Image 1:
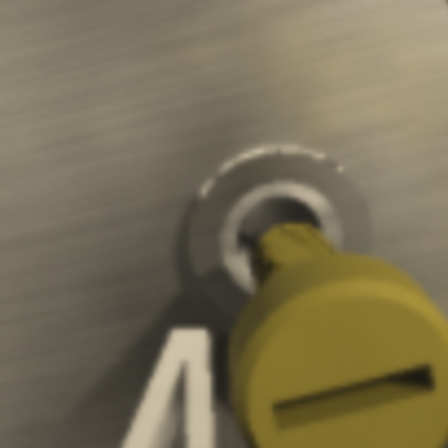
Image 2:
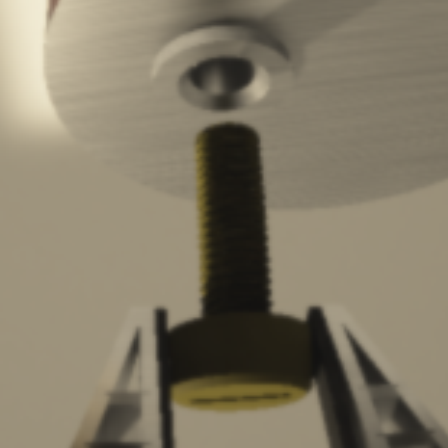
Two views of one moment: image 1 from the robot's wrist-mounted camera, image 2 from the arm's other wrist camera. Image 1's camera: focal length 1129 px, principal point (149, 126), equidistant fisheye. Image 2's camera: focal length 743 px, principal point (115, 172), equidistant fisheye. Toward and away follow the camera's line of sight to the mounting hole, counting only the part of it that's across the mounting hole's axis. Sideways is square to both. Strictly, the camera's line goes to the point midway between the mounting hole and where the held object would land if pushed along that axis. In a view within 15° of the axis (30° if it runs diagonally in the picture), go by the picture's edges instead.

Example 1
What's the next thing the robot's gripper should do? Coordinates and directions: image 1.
It's lined up and straight, so slide it straight in.

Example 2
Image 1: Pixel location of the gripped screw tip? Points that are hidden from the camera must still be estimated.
(293, 264)

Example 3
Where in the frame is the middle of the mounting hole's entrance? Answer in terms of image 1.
(282, 241)

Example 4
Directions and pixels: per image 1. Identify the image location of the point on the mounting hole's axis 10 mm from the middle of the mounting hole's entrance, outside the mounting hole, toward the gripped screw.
(291, 264)

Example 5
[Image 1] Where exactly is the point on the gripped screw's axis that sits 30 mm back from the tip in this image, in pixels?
(336, 358)

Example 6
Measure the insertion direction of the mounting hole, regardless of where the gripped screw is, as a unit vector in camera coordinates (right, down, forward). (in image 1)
[0.01, -0.15, 0.99]

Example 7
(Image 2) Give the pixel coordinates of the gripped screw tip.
(227, 138)

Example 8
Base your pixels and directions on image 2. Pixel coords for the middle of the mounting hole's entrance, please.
(223, 85)

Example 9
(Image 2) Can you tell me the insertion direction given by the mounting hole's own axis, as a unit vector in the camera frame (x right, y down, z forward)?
[0.01, -0.87, 0.49]

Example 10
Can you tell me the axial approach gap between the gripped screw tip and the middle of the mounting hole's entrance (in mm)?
9.9 mm

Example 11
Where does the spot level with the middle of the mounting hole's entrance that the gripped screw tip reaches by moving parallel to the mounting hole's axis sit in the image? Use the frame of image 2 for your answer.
(222, 84)

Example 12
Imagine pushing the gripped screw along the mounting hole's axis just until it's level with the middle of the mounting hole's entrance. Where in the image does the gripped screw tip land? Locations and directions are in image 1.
(283, 242)

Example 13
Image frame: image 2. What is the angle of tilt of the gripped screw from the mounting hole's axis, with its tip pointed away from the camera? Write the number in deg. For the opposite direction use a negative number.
0

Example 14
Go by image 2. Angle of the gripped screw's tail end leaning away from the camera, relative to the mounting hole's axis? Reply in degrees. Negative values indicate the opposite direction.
0
